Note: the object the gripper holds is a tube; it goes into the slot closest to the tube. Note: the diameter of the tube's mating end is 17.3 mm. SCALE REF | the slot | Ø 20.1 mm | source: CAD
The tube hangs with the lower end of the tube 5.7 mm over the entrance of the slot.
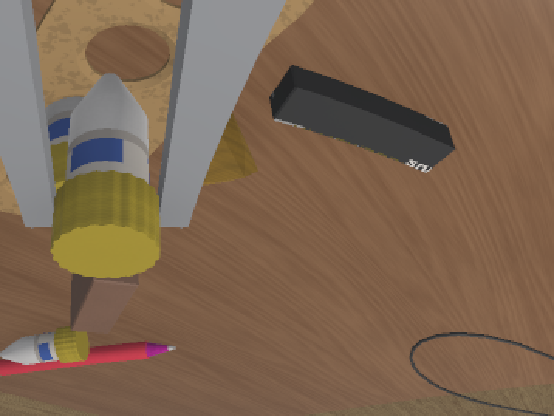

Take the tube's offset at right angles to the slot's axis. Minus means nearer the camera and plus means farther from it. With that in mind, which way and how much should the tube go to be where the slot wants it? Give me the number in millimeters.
-2.5 mm

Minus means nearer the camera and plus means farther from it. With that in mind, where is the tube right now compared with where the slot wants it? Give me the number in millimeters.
+2.5 mm

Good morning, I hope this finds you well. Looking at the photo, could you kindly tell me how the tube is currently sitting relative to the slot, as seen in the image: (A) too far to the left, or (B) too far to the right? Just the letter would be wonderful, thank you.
A

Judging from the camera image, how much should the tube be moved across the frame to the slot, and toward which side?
4.1 mm toward the right
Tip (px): (109, 79)
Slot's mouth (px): (127, 57)
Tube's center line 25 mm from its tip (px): (108, 151)
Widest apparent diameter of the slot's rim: 85 px
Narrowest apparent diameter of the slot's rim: 57 px
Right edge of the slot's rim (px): (169, 59)
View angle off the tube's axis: 42.1°
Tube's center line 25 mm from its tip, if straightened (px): (109, 151)
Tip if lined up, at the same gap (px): (127, 72)
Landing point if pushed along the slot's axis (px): (110, 64)
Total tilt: 0.7°
